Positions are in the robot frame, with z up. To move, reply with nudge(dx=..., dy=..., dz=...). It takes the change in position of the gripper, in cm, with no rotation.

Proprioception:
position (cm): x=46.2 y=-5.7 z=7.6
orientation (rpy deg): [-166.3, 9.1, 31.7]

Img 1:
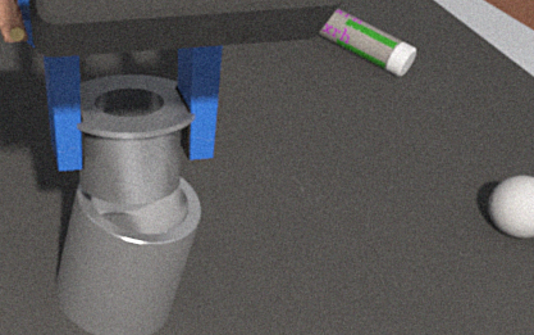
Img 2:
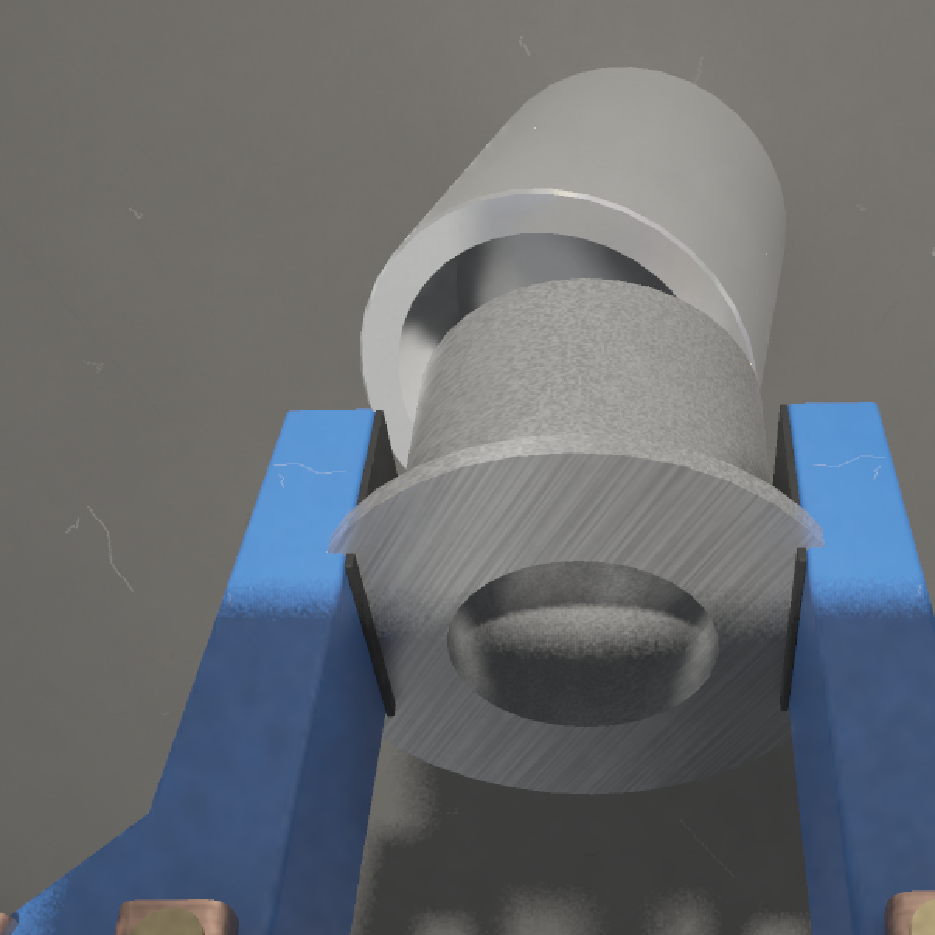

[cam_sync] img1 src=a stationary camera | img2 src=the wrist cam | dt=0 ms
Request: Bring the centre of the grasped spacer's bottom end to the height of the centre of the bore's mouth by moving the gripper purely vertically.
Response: nudge(dx=0.0, dy=0.0, dz=-1.1)
